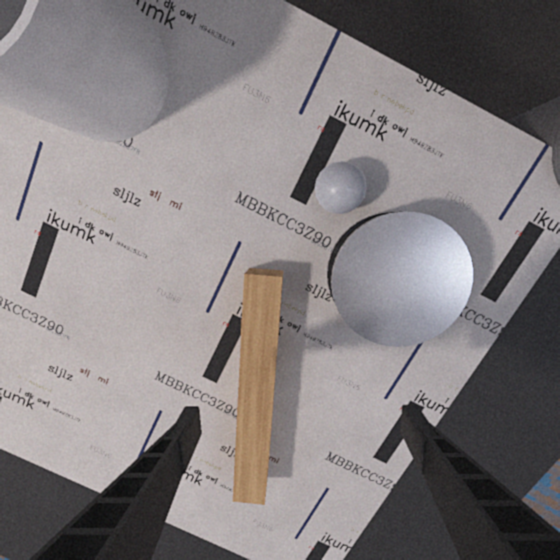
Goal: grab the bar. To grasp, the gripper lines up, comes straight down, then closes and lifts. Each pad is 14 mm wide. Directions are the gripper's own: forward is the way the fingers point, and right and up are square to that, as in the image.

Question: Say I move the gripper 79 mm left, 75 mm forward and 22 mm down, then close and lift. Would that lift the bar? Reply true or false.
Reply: false

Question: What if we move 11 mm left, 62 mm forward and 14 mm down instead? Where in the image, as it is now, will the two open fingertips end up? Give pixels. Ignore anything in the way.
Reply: (212, 383) and (355, 381)

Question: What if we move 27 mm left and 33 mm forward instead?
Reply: (174, 386) and (338, 385)

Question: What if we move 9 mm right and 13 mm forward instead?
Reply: (223, 405) and (408, 403)

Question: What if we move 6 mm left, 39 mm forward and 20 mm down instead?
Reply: (211, 410) and (370, 408)
